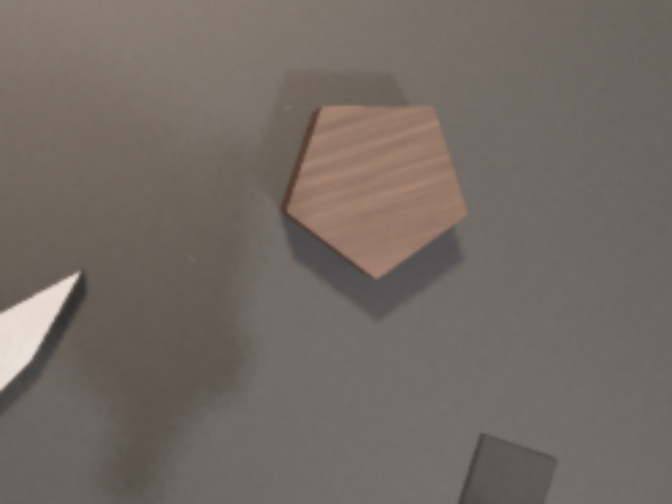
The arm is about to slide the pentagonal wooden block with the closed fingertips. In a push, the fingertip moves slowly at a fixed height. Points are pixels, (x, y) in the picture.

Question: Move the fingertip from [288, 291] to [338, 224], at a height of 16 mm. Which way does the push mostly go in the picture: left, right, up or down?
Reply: up

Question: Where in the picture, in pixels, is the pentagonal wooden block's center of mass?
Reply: [370, 184]

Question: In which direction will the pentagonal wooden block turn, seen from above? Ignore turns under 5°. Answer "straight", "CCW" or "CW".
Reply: straight
